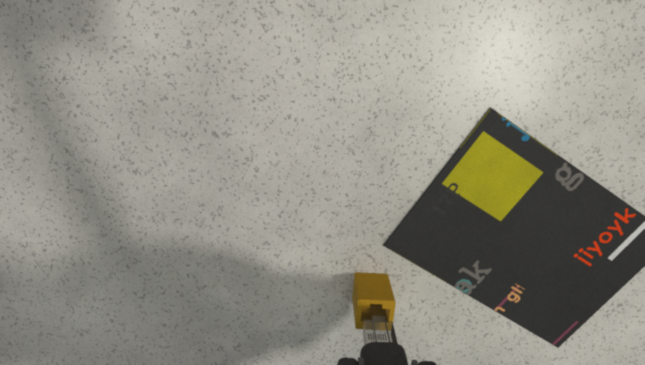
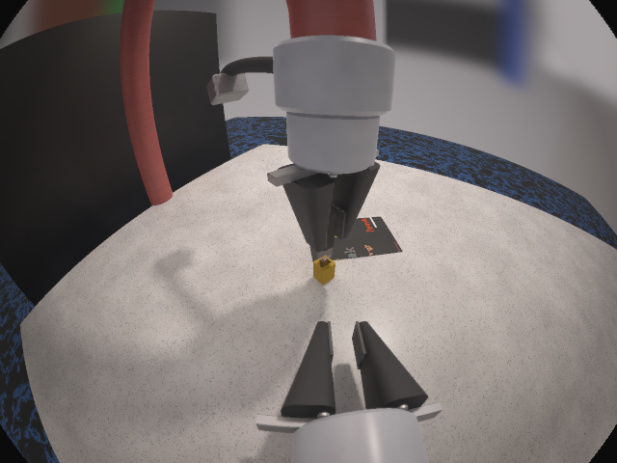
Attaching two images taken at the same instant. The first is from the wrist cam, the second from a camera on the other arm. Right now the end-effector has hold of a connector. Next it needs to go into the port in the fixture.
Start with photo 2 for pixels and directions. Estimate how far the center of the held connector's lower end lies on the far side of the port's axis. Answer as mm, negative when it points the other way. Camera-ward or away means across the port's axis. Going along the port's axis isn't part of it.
0
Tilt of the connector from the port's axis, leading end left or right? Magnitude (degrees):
0.1 degrees left
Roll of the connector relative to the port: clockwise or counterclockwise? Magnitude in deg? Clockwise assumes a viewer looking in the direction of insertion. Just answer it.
0.0 degrees
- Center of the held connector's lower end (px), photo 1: (377, 326)
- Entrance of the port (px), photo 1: (375, 315)
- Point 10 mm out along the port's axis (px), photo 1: (378, 331)
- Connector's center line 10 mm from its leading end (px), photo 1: (380, 344)
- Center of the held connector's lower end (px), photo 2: (324, 257)
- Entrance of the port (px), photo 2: (324, 262)
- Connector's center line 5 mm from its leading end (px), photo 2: (324, 253)
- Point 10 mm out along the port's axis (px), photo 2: (324, 255)
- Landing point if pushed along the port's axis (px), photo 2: (324, 262)
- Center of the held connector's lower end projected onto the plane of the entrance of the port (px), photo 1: (375, 315)
